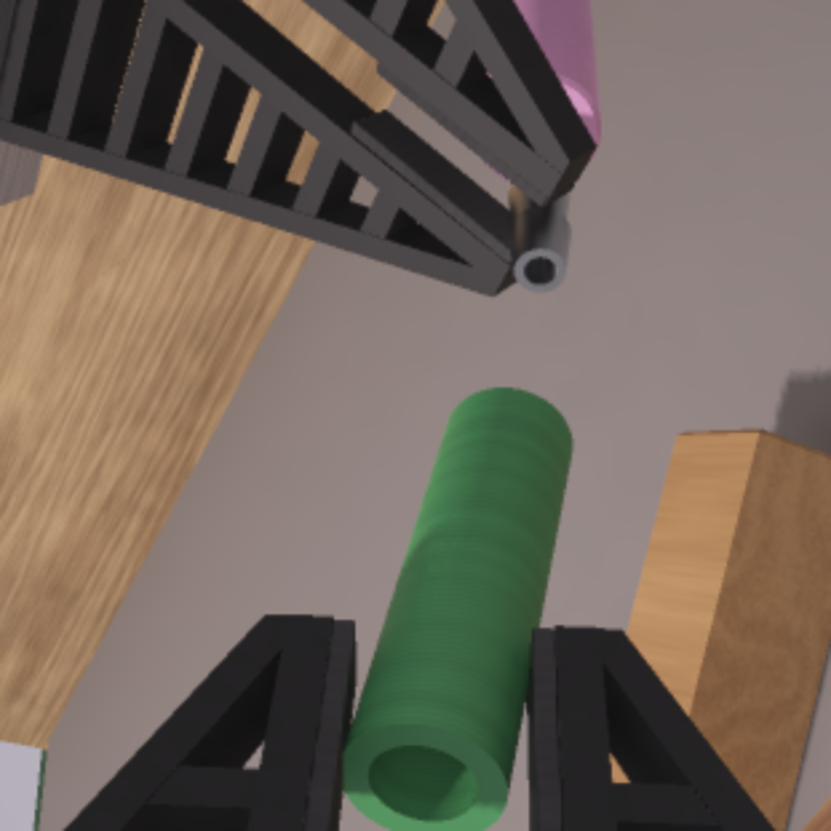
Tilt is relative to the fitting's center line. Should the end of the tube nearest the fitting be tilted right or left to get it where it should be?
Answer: left

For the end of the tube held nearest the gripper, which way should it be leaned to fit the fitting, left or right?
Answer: right

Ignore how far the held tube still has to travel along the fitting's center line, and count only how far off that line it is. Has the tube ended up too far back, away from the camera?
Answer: No

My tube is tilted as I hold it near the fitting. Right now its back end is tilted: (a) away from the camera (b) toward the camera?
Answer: b

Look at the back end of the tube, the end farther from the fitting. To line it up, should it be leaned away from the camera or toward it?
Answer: Away

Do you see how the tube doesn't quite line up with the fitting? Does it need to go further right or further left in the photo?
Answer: It needs to go further right.
